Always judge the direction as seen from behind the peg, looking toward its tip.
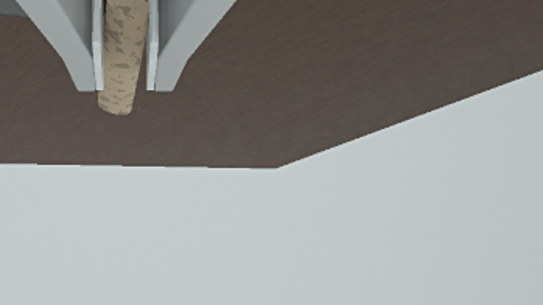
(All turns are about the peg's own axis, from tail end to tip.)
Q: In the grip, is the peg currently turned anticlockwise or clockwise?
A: Clockwise
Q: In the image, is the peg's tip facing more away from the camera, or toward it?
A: Away
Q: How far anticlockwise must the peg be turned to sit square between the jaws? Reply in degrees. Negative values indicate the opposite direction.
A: 15
